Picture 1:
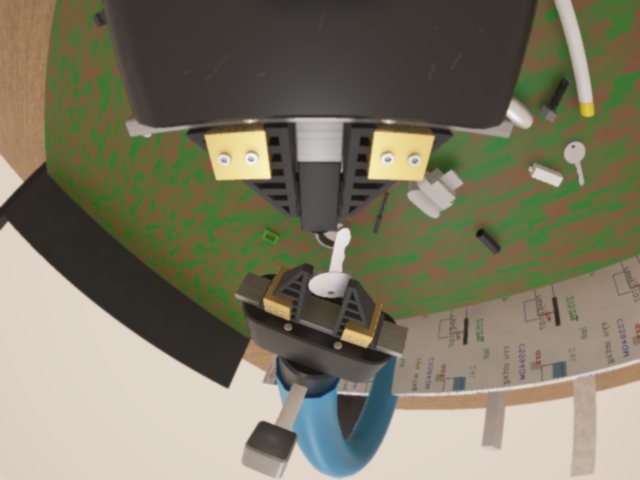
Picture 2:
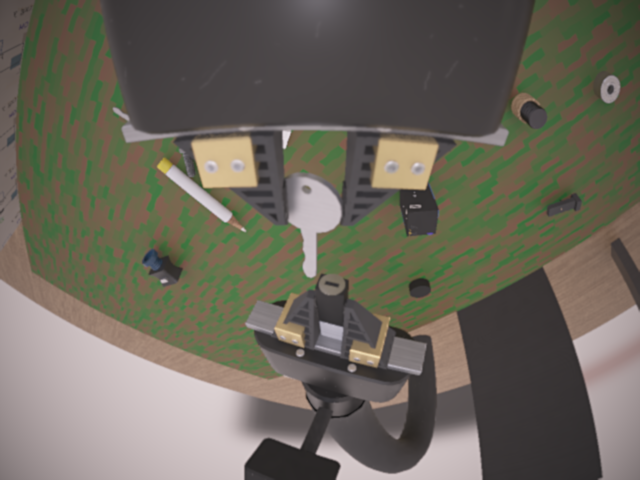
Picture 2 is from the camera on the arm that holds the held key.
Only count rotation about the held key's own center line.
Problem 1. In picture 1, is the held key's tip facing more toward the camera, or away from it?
Toward
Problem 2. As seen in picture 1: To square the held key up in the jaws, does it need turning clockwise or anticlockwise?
Clockwise
